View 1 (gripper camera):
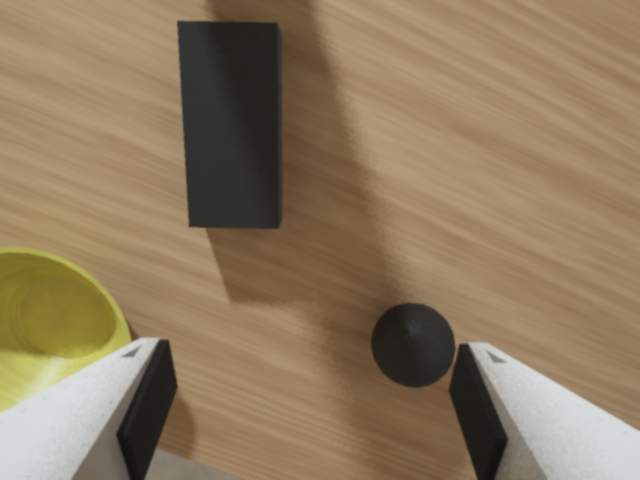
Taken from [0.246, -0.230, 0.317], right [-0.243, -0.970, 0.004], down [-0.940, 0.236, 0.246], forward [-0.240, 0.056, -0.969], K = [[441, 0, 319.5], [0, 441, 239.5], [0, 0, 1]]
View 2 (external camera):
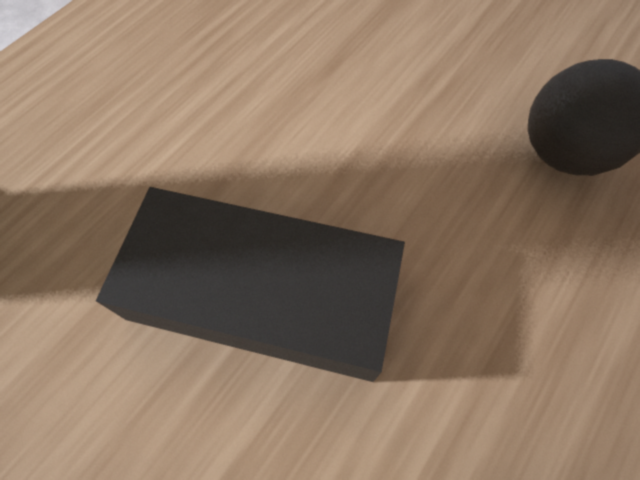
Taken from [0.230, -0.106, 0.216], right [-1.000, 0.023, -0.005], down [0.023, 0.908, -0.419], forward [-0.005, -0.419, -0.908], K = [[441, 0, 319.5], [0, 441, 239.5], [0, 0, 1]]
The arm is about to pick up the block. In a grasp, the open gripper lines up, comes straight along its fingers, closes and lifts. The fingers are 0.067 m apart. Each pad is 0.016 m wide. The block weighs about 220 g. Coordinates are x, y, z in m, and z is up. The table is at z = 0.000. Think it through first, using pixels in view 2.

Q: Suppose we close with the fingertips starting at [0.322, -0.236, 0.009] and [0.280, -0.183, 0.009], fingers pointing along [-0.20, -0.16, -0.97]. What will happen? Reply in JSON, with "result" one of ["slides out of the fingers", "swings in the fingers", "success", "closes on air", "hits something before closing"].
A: Open fingertips: [147, 186] and [216, 275]
Their height above the table: 0.009 m
Way in: a finger hits the block at [184, 285].
Answer: {"result": "hits something before closing"}
